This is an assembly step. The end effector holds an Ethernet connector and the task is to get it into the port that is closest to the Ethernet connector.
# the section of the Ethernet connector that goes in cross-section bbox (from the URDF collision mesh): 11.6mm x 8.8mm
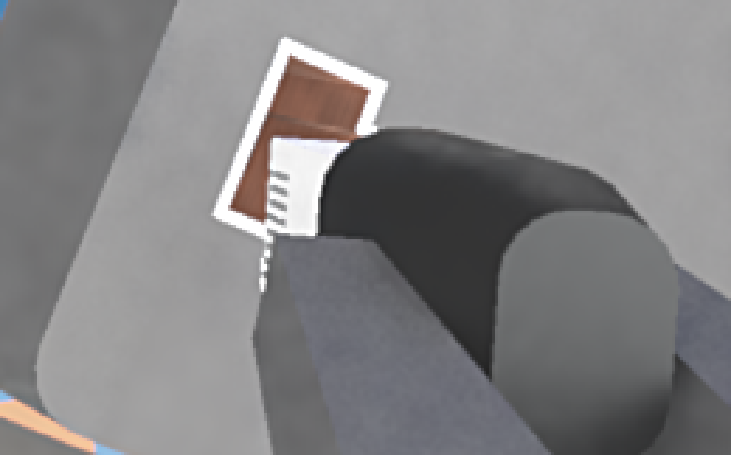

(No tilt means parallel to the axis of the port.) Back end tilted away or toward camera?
toward
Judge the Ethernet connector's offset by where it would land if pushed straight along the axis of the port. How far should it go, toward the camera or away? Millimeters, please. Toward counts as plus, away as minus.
-2.6 mm
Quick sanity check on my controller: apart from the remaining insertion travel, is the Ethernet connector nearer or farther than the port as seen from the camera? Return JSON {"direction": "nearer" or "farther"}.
{"direction": "nearer"}
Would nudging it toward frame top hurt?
No
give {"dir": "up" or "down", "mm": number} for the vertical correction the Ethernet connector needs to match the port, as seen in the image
{"dir": "up", "mm": 4.9}
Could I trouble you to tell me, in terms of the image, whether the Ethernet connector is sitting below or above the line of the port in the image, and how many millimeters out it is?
Below, 4.9 mm
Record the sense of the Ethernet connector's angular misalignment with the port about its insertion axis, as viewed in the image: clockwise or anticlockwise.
anticlockwise
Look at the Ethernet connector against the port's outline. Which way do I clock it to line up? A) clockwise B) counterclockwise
A
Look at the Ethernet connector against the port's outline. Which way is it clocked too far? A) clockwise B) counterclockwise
B
